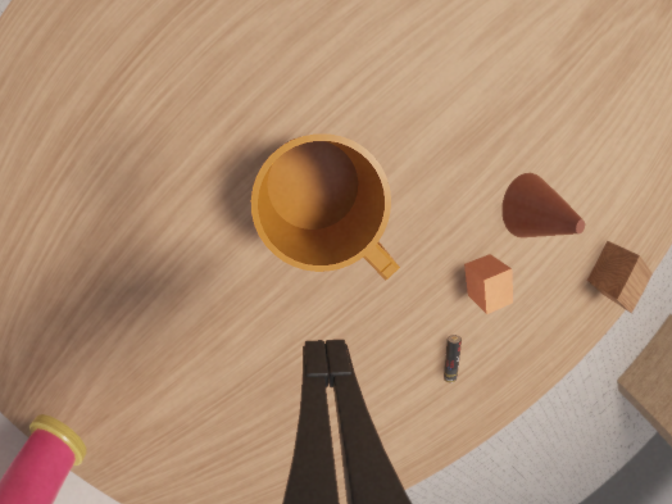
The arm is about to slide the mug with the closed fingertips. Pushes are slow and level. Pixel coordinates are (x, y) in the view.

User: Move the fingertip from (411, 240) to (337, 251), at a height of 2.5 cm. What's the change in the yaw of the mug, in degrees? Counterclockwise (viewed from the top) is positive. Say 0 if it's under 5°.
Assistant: -37
